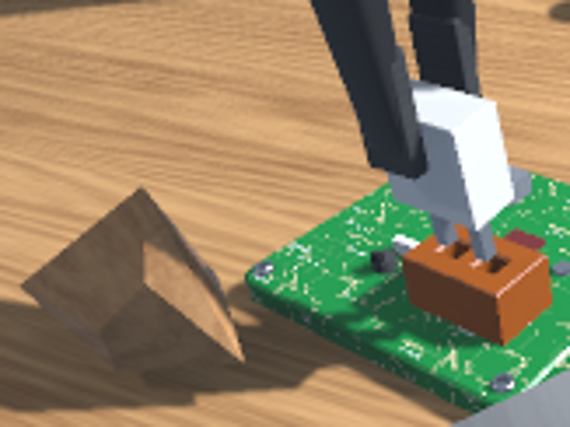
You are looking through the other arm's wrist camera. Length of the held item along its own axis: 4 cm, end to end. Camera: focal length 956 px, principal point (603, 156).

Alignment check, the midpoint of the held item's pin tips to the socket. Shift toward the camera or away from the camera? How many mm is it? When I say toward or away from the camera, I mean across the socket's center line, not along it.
Away, 7.6 mm

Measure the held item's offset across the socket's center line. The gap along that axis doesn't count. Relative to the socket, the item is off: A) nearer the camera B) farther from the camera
A
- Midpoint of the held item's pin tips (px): (466, 248)
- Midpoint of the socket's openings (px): (473, 255)
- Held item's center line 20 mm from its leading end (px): (448, 178)
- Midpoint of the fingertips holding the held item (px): (430, 150)
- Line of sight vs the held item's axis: 52 degrees
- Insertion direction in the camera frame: [0.06, 0.87, 0.49]
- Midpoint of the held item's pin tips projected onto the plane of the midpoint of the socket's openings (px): (470, 273)
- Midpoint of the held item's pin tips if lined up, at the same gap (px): (469, 229)
